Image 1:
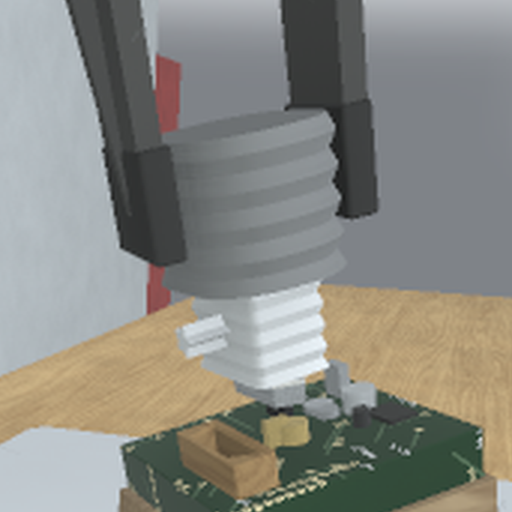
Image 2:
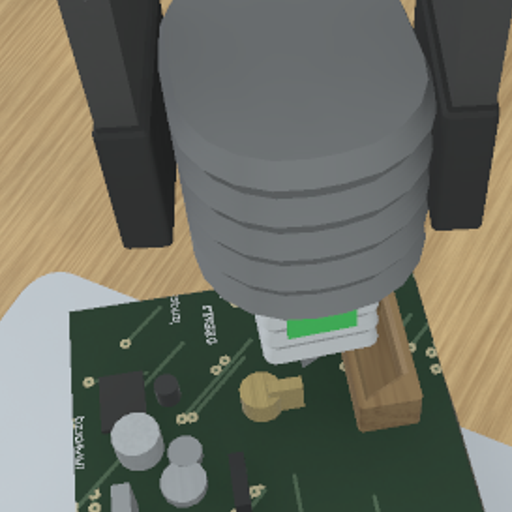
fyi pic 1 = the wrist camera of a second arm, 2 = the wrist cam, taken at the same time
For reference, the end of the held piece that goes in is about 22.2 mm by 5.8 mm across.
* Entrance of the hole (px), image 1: (223, 441)
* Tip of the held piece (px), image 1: (266, 396)
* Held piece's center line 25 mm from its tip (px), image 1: (251, 277)
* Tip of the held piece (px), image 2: (306, 310)
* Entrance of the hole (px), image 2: (373, 331)
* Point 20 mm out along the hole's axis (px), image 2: (376, 257)
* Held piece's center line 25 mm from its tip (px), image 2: (300, 206)
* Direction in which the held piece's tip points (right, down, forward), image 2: [0.04, 0.60, 0.80]
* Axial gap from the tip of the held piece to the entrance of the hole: 0.73 cm
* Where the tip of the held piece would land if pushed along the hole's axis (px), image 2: (307, 335)
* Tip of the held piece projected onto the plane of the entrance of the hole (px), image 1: (270, 428)
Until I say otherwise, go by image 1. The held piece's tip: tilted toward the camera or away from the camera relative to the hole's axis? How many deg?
0°
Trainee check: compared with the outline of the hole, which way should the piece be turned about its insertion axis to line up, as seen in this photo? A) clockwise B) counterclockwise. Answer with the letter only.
A
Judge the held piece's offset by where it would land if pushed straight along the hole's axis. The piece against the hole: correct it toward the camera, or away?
toward the camera
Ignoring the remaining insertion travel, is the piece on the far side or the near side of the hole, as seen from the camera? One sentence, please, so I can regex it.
It is on the far side.
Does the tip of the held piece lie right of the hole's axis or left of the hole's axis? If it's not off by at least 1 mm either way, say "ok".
Right
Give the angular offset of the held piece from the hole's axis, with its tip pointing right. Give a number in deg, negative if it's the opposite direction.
0
